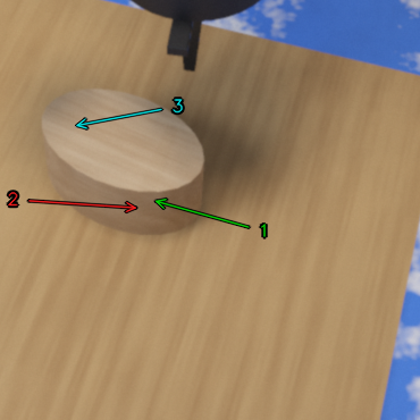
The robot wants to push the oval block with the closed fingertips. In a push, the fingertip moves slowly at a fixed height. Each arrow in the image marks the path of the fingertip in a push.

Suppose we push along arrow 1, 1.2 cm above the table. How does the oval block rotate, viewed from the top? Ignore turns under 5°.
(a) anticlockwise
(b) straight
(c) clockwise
c
